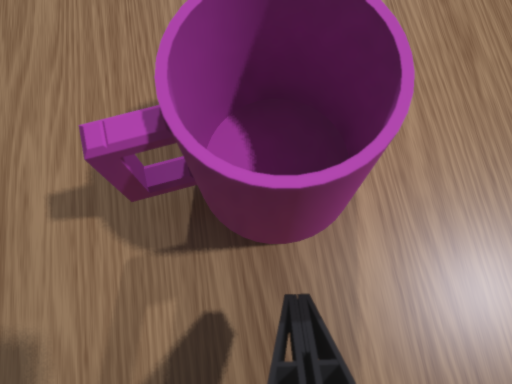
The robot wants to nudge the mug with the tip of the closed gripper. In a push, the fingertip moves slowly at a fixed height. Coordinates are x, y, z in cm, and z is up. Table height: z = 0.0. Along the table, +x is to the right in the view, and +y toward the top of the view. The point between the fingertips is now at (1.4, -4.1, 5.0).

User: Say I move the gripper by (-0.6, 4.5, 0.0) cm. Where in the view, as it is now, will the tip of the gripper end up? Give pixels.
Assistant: (274, 175)

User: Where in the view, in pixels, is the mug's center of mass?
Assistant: (263, 138)

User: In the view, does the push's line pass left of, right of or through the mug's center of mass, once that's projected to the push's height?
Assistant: Through it

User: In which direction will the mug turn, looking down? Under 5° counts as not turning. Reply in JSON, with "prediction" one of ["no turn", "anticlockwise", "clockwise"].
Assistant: {"prediction": "no turn"}

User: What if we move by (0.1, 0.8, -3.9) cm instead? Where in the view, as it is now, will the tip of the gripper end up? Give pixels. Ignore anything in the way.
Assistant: (291, 292)
